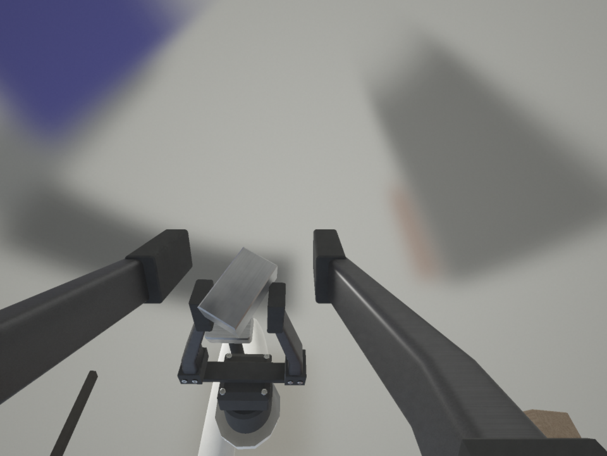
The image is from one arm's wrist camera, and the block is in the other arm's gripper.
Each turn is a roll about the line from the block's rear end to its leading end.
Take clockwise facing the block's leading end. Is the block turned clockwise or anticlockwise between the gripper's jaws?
clockwise

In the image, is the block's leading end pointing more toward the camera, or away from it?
toward

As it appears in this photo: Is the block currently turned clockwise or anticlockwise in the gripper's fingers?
clockwise
